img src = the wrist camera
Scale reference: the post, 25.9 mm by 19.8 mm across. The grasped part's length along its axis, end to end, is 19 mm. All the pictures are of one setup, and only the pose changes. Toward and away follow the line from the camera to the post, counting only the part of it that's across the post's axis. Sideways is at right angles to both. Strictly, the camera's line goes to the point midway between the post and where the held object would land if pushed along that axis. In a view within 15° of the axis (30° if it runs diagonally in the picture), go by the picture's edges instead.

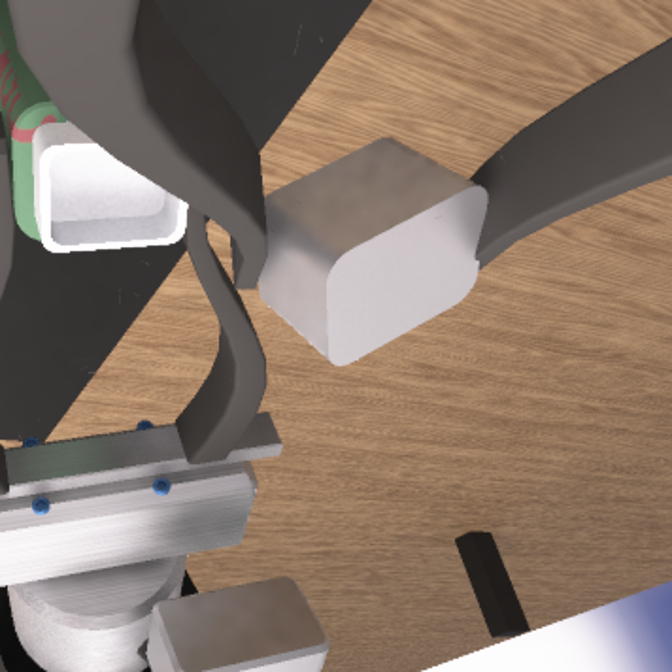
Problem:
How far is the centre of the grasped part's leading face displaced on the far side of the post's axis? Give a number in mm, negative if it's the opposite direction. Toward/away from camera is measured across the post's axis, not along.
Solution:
20

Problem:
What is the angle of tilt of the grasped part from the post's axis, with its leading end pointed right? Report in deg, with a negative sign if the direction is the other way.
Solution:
-11

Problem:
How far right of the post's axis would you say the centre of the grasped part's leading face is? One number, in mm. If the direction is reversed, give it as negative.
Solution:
27

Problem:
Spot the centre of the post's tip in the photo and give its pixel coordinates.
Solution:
(116, 197)

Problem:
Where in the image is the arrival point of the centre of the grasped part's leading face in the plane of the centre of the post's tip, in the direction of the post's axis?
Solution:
(297, 187)

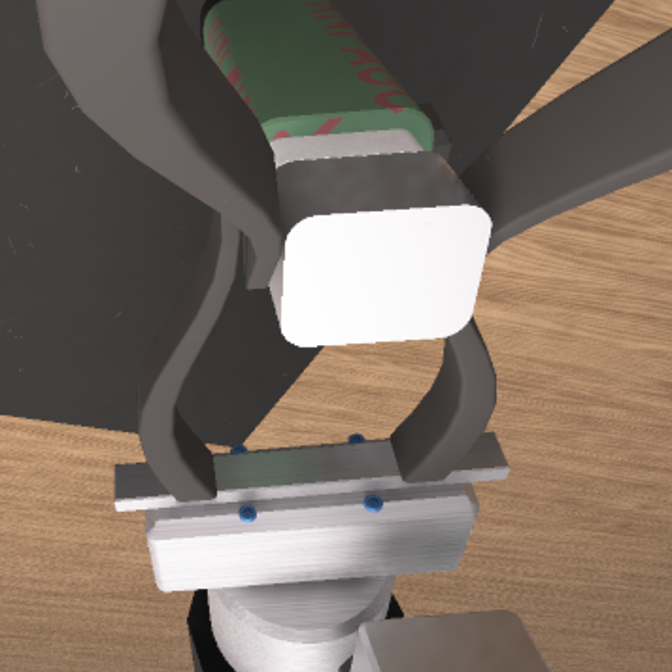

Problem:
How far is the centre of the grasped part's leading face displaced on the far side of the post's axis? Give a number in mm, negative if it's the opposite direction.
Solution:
0

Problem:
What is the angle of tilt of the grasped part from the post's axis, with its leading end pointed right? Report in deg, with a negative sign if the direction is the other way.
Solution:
0

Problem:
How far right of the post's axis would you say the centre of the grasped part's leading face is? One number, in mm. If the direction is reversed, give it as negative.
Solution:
0

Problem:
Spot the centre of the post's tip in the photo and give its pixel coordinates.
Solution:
(347, 211)

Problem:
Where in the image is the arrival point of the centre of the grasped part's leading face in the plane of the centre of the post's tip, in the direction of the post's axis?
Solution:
(347, 211)

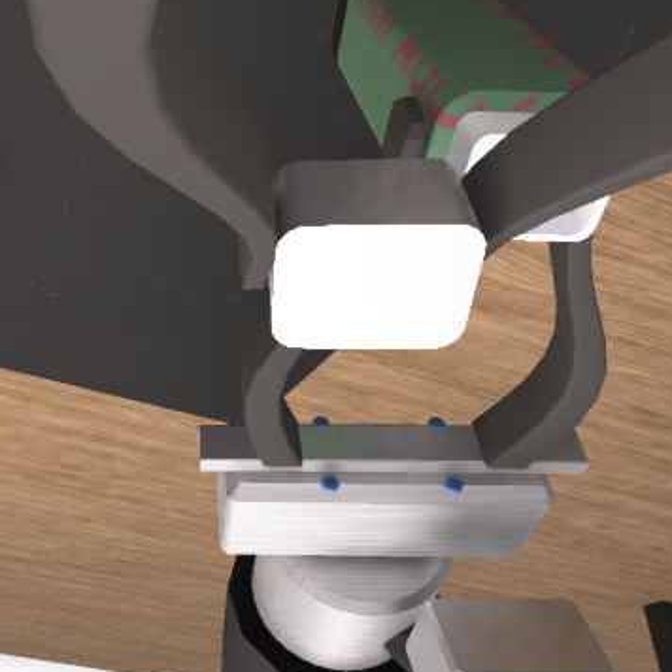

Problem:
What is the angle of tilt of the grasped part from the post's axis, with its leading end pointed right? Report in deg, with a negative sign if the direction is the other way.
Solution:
5

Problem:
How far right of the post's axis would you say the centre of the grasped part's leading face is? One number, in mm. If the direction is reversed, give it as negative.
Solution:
-26

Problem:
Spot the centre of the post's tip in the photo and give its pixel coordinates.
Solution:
(535, 190)

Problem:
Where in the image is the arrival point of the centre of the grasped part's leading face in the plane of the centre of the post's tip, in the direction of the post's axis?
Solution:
(347, 194)

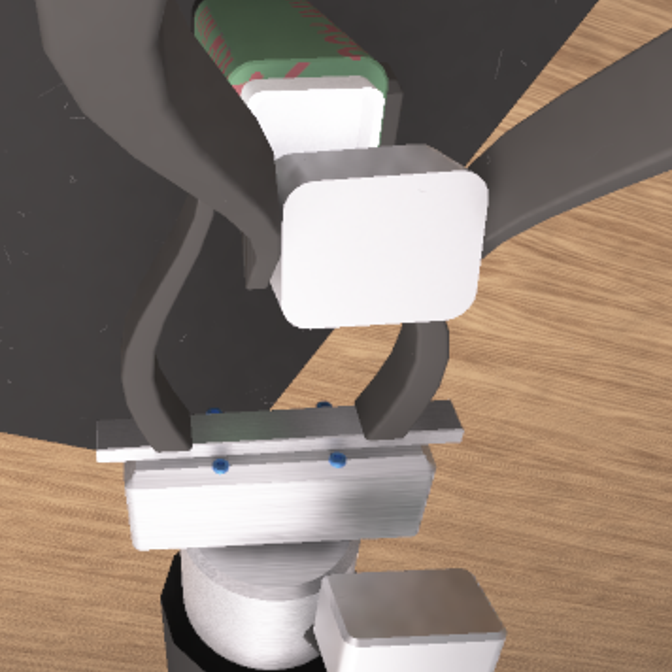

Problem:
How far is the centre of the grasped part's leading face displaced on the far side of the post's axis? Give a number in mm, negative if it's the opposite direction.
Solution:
4

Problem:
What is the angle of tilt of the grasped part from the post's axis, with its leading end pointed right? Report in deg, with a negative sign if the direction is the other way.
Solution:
-3

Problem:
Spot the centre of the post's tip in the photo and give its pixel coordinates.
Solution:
(311, 141)

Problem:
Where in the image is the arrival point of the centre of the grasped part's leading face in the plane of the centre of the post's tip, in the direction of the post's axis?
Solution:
(316, 160)
